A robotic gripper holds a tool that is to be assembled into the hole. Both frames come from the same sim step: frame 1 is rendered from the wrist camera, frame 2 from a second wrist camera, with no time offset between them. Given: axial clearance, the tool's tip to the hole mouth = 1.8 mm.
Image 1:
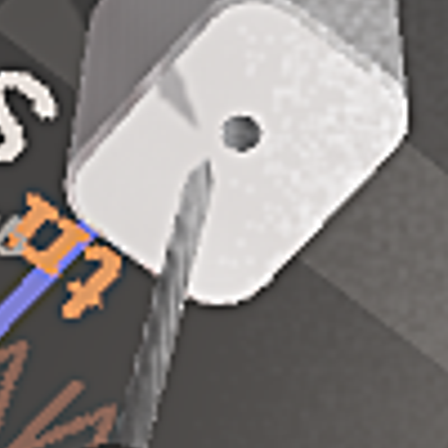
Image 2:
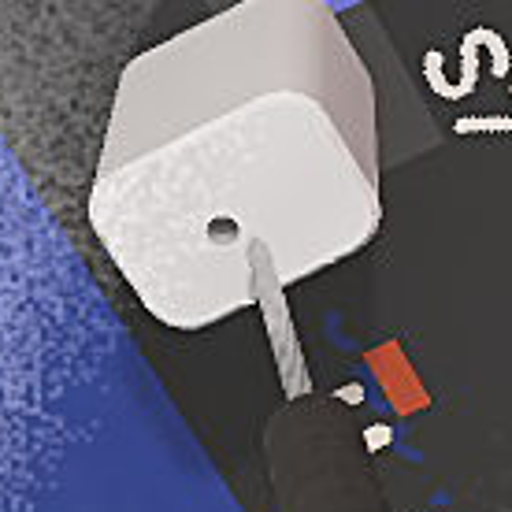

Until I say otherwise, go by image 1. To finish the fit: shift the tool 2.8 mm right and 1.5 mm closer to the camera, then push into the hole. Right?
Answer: Not yet. Swing the tool's tail end 7° right and 6° closer to the camera, pivoting on its leading end. Then make that move, and push it straight in.
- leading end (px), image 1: (206, 158)
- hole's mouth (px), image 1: (241, 133)
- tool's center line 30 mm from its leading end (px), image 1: (145, 385)
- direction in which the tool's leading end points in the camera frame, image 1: [0.19, -0.51, 0.84]
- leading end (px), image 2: (253, 236)
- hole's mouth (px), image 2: (222, 231)
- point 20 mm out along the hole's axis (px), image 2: (212, 327)
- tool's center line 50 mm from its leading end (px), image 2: (328, 488)
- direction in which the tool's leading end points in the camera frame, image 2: [-0.24, -0.30, 0.92]
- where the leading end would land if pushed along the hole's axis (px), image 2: (253, 228)
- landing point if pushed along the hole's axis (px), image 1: (206, 148)

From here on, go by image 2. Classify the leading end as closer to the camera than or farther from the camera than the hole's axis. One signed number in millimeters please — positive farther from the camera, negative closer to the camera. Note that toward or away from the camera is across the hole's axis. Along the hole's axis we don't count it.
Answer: -0.5
